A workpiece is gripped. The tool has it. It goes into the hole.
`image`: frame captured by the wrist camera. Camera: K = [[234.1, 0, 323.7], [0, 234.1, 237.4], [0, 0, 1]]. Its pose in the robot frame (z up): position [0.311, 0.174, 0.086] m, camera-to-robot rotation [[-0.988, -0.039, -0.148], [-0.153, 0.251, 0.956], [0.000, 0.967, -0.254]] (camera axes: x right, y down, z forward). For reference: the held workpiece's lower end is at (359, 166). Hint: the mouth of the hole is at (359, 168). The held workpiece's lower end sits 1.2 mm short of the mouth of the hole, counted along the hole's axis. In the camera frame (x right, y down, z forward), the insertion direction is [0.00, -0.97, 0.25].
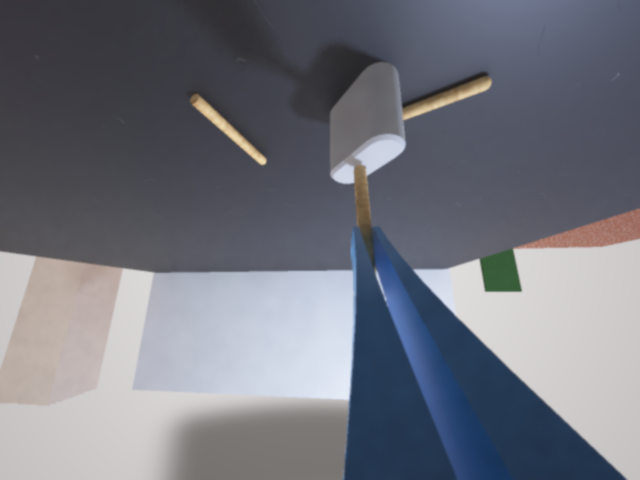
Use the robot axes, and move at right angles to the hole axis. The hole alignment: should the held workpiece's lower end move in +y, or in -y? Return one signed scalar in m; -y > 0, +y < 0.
-0.0039
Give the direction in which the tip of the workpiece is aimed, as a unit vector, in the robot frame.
[-0.03, 0.17, -0.98]
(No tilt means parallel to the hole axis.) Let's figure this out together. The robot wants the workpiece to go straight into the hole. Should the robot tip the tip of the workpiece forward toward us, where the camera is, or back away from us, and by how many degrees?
Forward toward us, 10 degrees.
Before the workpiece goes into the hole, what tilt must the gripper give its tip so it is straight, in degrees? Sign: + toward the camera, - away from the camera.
+10°
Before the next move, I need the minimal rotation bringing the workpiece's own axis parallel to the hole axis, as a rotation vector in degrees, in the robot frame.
[-10, -1, 0]
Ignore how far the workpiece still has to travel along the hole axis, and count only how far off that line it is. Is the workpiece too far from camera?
No
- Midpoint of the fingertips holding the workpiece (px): (364, 237)
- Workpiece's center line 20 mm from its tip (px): (362, 197)
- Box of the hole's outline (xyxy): [353, 165, 366, 171]
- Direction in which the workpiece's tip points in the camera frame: [0.00, -0.91, 0.42]
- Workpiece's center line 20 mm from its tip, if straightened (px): (360, 200)
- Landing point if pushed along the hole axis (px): (359, 164)
